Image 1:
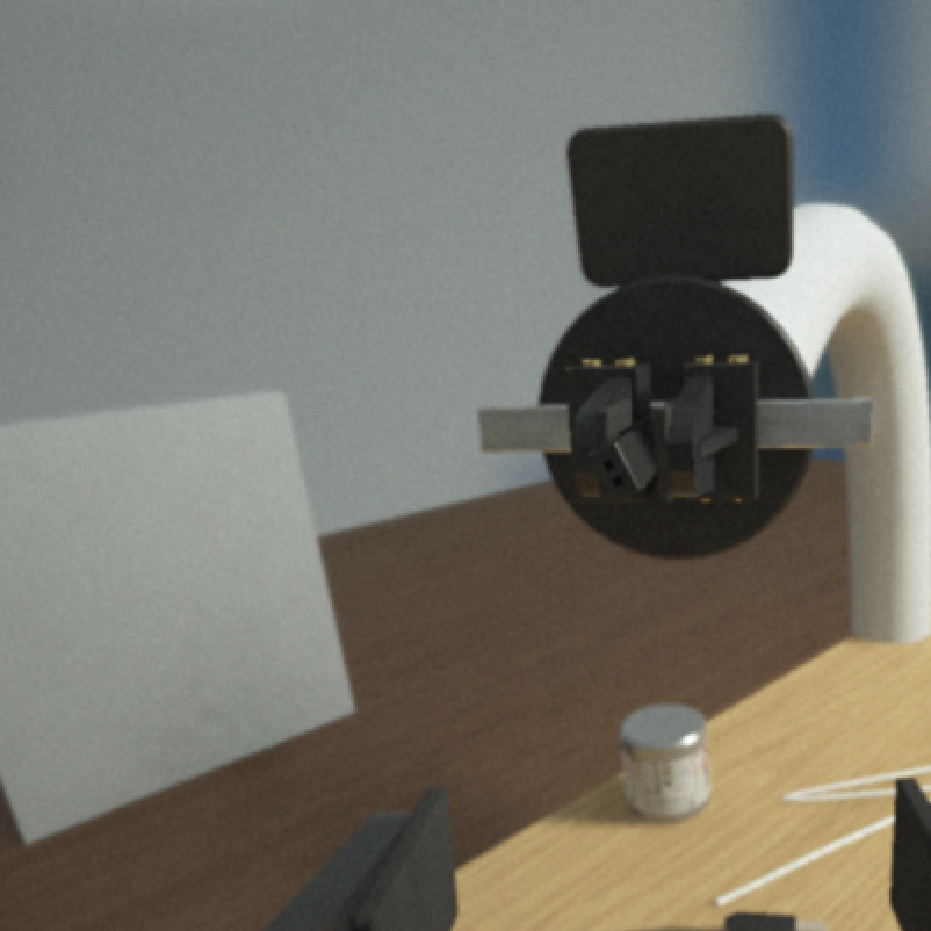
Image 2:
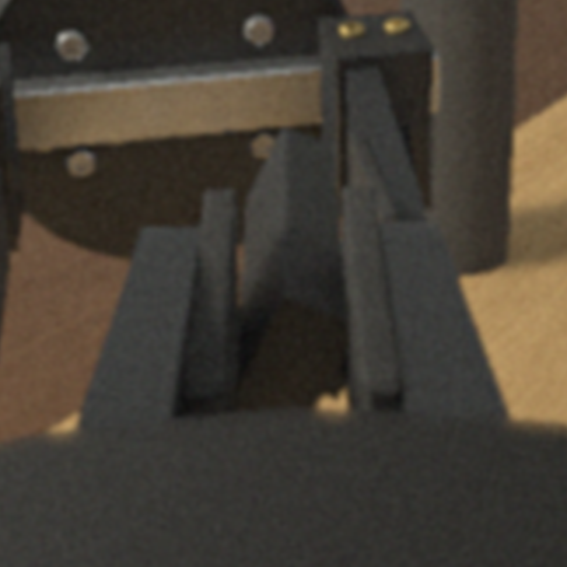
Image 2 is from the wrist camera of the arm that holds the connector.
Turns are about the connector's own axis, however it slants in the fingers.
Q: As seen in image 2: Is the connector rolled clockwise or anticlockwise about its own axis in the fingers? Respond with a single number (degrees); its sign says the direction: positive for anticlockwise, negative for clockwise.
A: -25.5
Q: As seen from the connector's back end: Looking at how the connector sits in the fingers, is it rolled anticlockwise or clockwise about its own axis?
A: clockwise
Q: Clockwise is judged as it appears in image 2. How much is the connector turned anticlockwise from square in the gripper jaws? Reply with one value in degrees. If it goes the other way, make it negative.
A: -25.5
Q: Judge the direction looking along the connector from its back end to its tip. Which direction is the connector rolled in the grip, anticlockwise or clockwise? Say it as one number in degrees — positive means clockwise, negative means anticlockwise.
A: 25.5
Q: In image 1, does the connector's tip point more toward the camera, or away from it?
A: toward
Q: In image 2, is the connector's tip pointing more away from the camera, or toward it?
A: away
